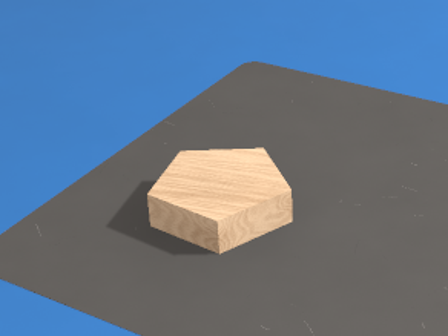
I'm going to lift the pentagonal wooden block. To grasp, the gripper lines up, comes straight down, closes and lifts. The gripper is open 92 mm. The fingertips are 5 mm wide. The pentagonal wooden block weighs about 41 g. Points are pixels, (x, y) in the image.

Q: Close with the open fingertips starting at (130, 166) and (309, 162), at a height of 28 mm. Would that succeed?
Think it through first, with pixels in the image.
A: Way in: clear.
Between the pads: nothing. They close 9 mm short of it.
Answer: No.
